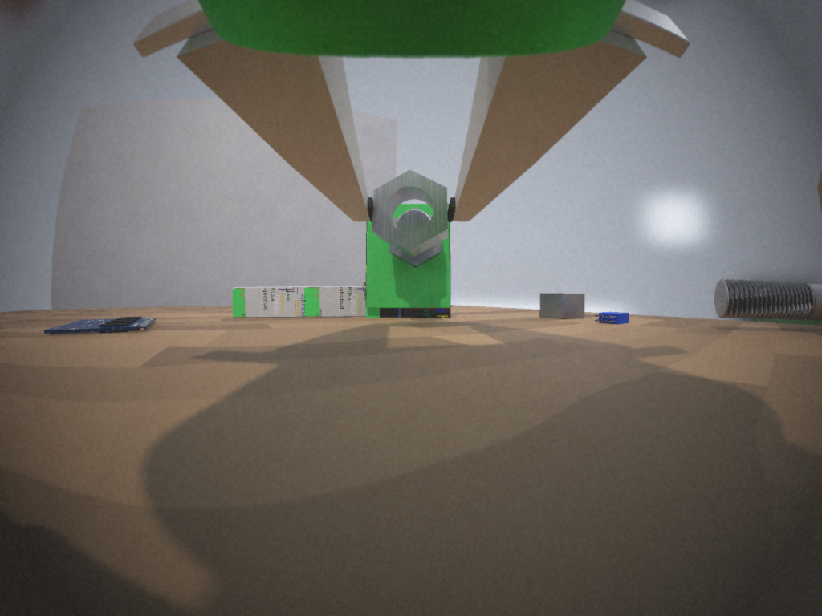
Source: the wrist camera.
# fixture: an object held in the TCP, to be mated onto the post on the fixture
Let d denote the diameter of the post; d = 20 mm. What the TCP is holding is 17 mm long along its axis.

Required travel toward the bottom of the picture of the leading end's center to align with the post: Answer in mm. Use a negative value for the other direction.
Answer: 0
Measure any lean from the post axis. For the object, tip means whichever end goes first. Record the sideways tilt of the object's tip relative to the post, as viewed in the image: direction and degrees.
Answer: Right, 4°
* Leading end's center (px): (413, 219)
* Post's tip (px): (414, 226)
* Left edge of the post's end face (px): (397, 226)
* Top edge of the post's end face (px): (414, 210)
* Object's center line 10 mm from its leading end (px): (411, 213)
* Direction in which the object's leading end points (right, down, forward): [0.11, 0.01, 0.99]
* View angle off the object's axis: 17 deg
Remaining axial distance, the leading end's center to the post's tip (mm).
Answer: Unclear when looking along the axis: about 8 to 26 mm. A side view would settle it.
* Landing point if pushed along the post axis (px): (414, 226)
